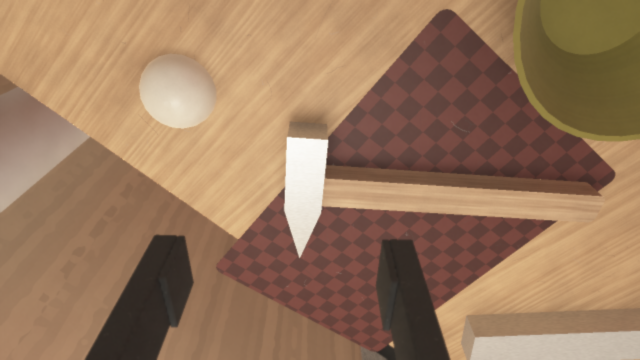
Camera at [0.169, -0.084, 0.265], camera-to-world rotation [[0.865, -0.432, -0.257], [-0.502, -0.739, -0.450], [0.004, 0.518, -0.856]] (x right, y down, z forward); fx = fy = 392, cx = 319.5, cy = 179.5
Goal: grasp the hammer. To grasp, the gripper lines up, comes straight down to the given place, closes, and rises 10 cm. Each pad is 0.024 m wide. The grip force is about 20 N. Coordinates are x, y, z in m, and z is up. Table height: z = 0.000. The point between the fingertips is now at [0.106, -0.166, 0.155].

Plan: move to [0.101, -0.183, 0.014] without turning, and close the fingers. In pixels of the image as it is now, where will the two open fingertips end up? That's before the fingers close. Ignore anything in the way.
[255, 139] and [355, 142]

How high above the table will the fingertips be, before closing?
0.014 m

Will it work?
Yes

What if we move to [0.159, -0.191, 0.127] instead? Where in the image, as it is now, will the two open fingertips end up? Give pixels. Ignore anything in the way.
[341, 205] and [505, 208]

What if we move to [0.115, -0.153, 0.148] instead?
[191, 214] and [383, 218]
